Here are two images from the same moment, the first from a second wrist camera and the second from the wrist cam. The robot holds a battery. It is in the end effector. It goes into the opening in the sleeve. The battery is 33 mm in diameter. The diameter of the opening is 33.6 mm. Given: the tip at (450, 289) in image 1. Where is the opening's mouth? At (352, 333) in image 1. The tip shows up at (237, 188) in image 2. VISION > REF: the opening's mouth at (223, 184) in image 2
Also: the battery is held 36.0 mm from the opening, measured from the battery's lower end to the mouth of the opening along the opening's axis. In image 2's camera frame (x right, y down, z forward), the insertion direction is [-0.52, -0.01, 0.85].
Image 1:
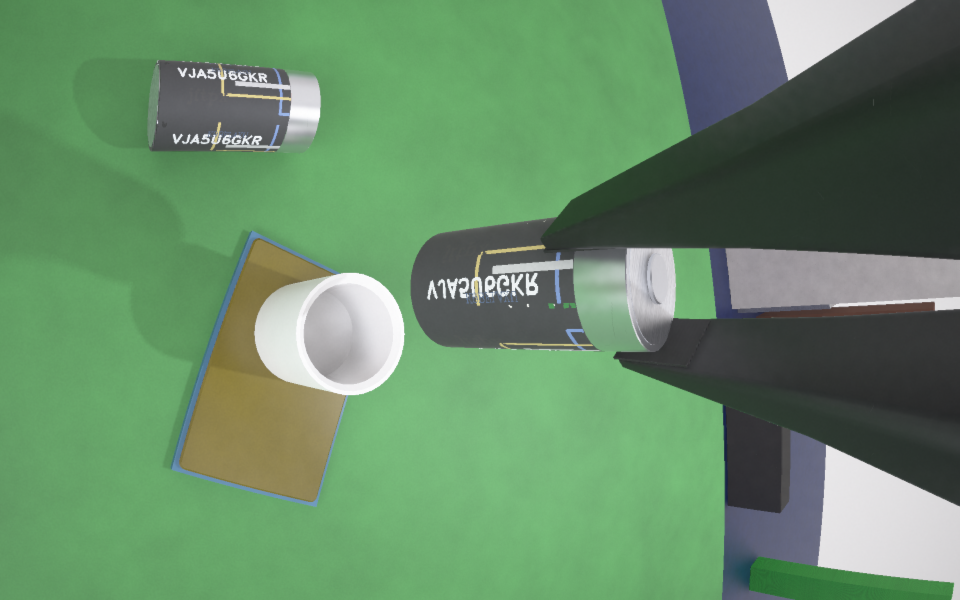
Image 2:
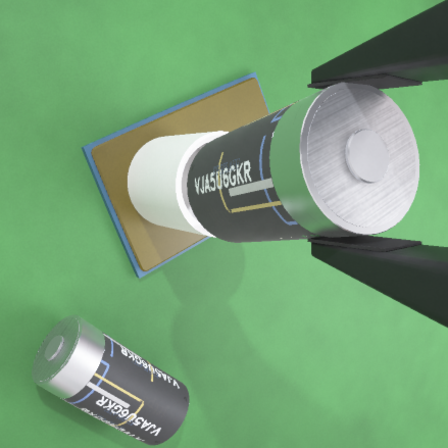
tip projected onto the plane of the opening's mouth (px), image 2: (180, 184)
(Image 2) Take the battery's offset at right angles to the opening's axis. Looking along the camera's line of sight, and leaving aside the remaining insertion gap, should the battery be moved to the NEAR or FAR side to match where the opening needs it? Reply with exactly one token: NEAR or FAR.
FAR
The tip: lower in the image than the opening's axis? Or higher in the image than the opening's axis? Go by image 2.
lower
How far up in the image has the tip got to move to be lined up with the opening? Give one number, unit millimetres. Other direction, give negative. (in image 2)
1.0
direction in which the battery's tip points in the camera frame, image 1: [-0.79, 0.03, 0.61]
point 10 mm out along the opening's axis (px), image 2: (238, 185)
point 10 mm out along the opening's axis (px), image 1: (367, 334)
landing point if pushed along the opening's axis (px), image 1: (386, 296)
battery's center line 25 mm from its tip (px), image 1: (523, 285)
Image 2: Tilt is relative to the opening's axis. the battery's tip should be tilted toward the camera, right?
yes
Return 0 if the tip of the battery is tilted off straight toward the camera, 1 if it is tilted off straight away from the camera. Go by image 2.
1
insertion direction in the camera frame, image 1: [-0.66, 0.05, 0.75]
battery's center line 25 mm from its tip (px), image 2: (279, 178)
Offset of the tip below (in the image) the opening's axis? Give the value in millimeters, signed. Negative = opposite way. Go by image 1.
-11.8
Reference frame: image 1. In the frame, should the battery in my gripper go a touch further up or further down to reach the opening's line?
down
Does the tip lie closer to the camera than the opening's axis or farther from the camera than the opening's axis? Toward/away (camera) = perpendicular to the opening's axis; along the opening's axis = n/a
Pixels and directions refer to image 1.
farther
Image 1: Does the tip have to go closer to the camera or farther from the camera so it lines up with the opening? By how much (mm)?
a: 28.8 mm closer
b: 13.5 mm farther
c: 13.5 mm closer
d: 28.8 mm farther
c
